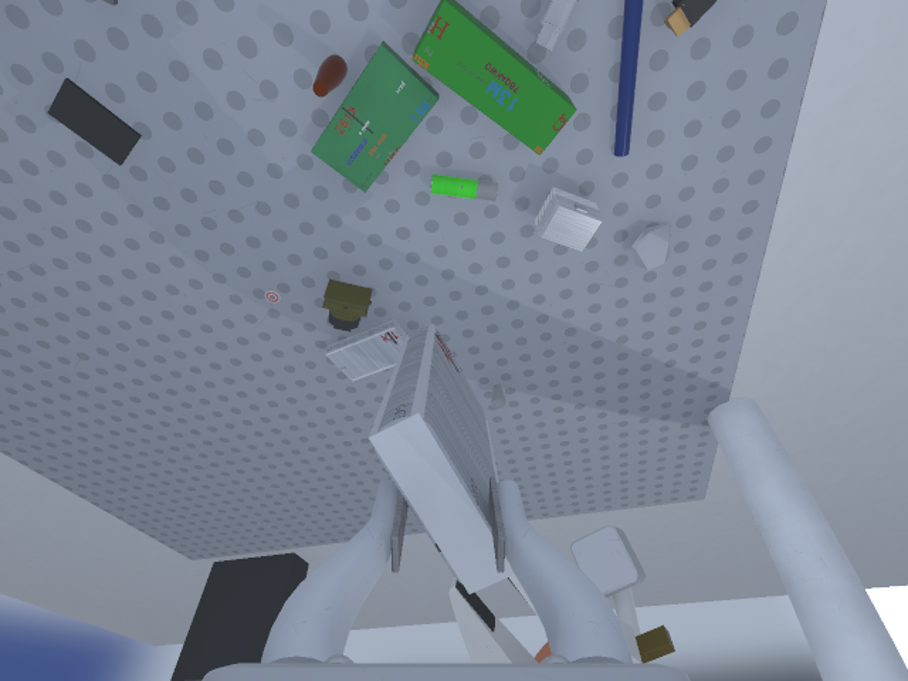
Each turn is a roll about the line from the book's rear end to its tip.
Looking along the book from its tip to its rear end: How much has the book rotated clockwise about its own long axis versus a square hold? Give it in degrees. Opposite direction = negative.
29
